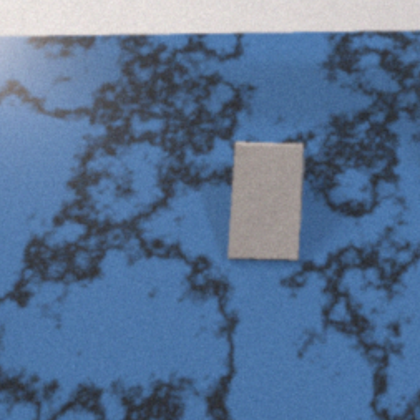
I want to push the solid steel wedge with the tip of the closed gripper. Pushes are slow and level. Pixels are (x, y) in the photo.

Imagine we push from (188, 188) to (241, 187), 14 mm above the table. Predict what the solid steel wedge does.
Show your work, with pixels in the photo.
In the photo, it goes mostly right.
The center of mass is at (268, 190). Projected to the push's height, it's at (267, 186).
The push's line passes through the center of mass.
Pushing right, through the center of mass, slides it with almost no turn.
Answer: It slides along with almost no turn.
